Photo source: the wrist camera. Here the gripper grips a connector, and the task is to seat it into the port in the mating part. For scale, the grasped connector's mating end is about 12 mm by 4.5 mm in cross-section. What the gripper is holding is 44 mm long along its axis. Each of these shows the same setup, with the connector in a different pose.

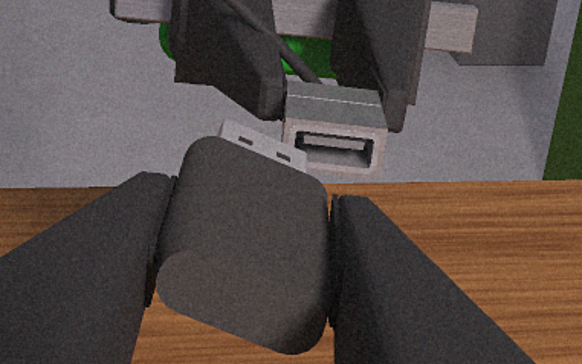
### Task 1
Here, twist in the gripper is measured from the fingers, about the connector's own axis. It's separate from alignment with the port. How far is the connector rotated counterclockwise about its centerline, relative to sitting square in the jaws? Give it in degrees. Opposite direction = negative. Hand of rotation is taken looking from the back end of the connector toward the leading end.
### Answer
-17
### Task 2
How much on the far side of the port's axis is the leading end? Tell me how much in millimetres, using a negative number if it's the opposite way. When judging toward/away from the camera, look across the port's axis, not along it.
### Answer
-8.3
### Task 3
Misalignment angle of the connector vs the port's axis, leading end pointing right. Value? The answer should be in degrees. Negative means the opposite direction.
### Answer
0
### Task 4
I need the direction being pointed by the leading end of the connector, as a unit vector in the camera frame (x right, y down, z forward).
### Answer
[0.01, -0.32, 0.95]

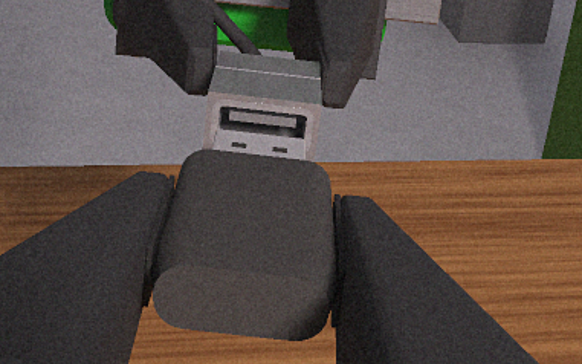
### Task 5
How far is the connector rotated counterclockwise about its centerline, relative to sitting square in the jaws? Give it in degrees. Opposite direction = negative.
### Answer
0
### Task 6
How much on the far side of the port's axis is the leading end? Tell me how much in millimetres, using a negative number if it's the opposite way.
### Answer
0.0
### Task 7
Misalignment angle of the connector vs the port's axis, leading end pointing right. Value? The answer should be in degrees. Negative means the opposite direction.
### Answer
0
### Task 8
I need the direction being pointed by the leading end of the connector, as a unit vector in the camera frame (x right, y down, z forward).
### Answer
[0.01, -0.32, 0.95]

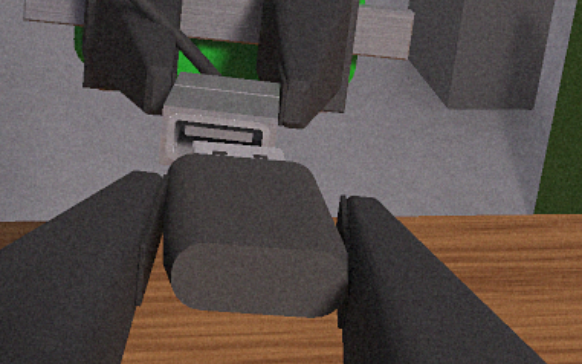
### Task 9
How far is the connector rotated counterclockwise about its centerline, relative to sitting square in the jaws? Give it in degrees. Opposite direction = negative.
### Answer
0
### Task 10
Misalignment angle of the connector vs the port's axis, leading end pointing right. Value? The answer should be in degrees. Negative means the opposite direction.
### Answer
-6
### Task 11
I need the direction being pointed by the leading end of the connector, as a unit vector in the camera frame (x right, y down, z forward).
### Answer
[-0.10, -0.24, 0.97]

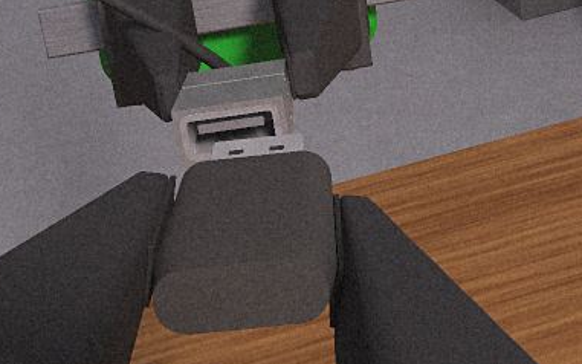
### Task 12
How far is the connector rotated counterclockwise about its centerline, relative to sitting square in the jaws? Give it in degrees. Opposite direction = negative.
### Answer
14
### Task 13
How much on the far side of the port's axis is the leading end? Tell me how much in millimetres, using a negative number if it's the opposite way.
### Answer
-1.3
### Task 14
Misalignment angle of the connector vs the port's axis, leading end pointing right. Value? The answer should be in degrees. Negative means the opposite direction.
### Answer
0
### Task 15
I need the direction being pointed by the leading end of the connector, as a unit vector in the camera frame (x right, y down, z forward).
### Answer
[0.01, -0.30, 0.96]

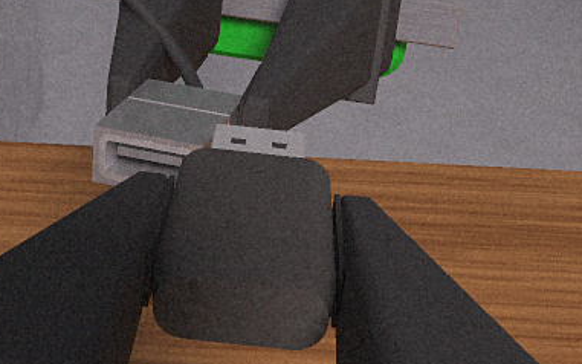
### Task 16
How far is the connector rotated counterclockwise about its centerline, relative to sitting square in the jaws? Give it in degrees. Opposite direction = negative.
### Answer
0
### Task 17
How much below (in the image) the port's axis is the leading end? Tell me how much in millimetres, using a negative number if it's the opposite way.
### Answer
-5.7
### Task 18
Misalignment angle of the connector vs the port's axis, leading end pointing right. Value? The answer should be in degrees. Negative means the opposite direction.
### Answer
-11
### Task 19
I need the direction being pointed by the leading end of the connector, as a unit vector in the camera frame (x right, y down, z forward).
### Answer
[0.01, -0.36, 0.93]

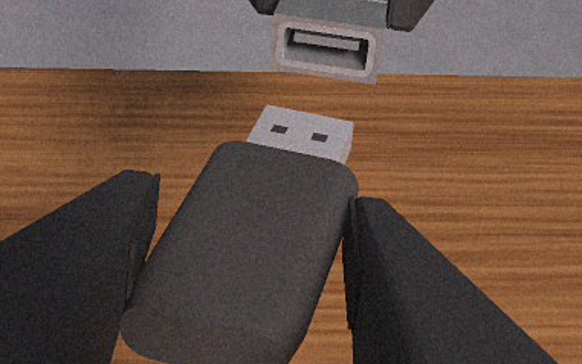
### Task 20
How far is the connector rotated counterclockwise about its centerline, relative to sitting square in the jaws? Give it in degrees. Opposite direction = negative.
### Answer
2
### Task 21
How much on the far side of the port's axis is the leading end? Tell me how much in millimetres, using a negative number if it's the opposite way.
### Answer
4.2
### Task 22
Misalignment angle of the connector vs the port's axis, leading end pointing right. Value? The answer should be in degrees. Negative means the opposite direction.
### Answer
6
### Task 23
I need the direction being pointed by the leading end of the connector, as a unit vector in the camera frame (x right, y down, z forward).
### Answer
[0.25, -0.49, 0.83]

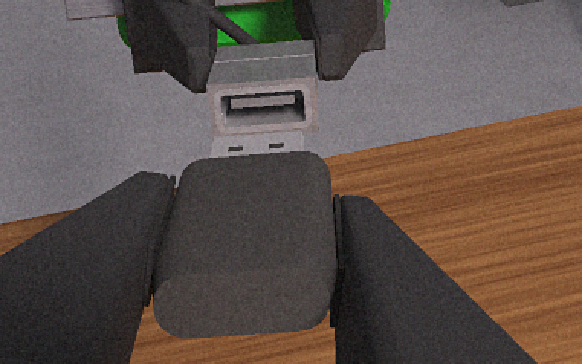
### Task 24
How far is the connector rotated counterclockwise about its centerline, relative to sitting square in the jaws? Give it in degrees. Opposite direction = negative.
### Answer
12
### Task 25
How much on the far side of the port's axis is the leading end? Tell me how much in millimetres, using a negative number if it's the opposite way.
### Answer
0.1
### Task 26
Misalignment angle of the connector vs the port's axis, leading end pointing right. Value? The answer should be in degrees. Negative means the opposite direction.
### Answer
0
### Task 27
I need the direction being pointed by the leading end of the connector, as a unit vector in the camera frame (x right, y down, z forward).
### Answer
[0.01, -0.32, 0.95]

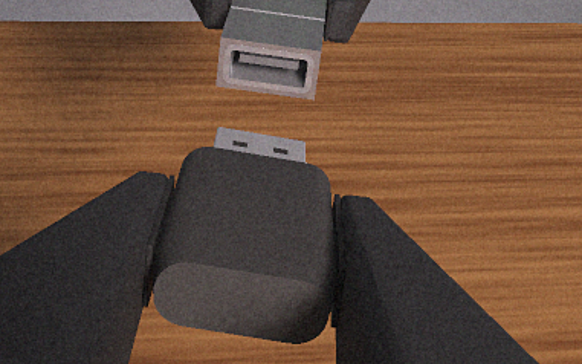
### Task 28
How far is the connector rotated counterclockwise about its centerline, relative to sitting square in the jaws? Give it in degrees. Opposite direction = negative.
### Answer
-3
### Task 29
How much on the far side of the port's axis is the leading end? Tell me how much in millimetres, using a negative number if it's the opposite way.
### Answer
-2.6
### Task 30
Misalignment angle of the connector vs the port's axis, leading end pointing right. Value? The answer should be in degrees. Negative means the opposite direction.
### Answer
-1
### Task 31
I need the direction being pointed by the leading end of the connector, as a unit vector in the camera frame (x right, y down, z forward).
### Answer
[0.01, -0.32, 0.95]
